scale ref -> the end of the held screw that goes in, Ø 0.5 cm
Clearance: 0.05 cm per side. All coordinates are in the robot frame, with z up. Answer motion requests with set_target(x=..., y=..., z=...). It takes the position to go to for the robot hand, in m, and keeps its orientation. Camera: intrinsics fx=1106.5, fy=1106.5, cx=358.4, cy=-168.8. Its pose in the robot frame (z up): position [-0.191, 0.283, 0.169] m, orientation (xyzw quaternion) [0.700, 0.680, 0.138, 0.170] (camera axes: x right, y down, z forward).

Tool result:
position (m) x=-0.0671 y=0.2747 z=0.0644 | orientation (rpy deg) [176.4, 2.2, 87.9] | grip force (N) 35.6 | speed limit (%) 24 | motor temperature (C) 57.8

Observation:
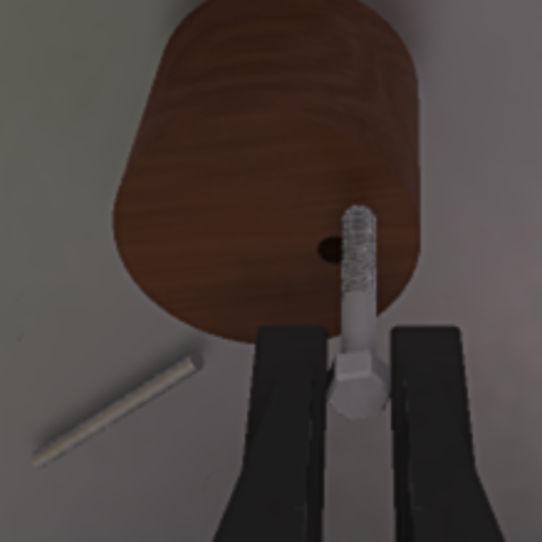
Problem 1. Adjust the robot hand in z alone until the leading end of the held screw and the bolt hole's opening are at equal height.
set_target(x=-0.0671, y=0.2747, z=0.0615)
